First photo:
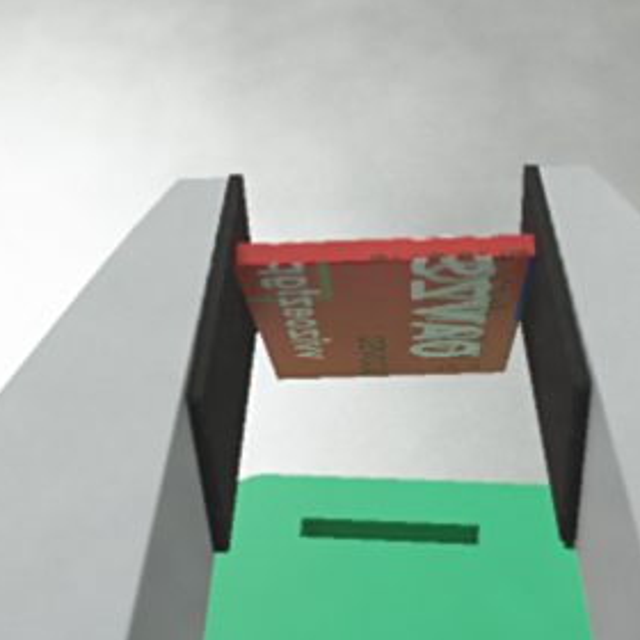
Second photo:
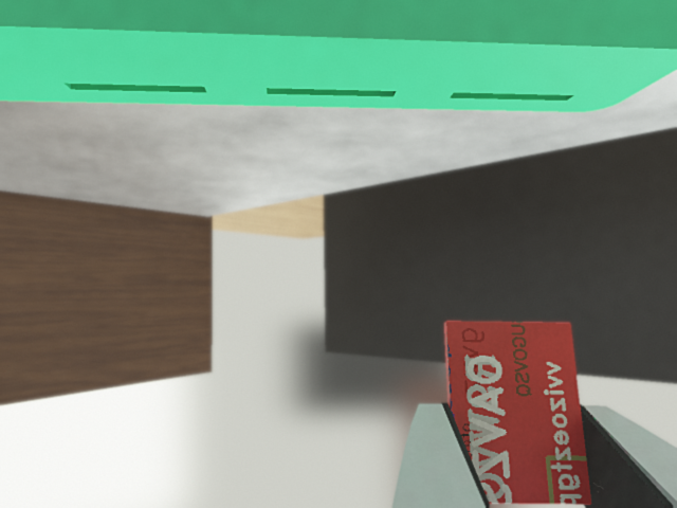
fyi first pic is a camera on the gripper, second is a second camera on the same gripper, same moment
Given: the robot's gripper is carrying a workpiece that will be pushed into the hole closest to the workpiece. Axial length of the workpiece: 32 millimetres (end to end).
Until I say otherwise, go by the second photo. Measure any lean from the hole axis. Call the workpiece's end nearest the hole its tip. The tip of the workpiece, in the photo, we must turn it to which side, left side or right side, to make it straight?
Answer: right

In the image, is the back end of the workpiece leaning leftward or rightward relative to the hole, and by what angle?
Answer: Rightward, 2°

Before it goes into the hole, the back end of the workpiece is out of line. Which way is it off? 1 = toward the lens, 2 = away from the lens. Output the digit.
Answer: 1

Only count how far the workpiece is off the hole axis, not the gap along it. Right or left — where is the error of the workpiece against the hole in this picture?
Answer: Left

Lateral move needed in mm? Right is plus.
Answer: 2.8 mm
